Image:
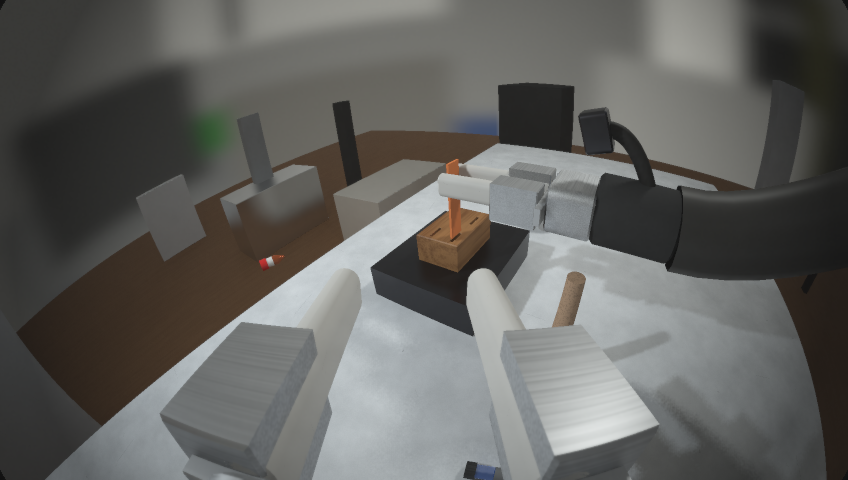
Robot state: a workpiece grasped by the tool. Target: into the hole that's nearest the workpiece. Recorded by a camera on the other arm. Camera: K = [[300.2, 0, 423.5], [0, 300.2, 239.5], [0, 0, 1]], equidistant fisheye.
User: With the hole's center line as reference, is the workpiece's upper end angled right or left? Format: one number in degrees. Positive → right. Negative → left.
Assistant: 0
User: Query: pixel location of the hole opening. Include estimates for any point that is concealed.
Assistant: [456, 237]
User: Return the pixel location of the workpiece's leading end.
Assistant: [455, 234]
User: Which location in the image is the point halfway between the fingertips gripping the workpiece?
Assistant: [449, 179]
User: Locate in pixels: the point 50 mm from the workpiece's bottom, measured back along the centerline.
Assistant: [454, 193]
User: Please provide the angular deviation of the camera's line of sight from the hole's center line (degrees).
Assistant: 59°
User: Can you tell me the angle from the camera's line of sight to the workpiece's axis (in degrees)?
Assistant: 59°
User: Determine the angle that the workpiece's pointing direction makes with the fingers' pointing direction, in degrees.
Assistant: 90°
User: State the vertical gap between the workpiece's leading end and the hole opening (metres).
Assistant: 0.004 m
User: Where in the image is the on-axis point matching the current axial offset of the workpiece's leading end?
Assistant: [455, 234]
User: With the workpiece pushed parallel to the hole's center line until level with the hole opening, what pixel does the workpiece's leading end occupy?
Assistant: [456, 237]
